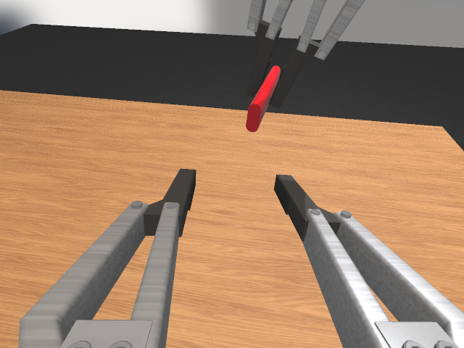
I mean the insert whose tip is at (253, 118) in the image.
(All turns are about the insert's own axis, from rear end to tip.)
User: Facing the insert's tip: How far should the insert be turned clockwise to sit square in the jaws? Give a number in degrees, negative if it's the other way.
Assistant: 11.8
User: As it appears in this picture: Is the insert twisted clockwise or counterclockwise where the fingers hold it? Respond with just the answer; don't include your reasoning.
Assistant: Counterclockwise
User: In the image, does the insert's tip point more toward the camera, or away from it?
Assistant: Toward
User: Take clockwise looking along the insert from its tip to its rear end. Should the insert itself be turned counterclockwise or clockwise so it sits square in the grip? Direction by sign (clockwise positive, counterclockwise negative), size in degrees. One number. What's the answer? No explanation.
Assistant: 11.8
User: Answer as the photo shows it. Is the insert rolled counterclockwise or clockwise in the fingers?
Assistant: Counterclockwise
